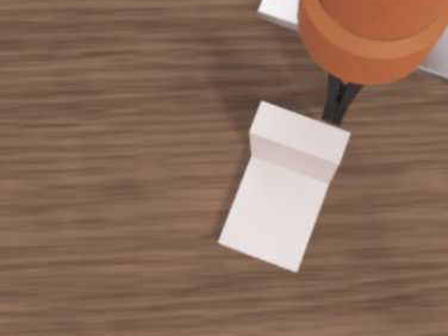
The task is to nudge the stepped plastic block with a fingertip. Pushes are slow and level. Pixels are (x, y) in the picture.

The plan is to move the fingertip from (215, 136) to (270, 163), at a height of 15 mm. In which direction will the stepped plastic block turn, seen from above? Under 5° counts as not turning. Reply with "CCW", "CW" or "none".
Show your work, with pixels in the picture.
In the picture, it goes mostly right.
The center of mass is at (289, 170).
The push's line passes through the center of mass.
Pushing right, through the center of mass, slides it with almost no turn.
Answer: none
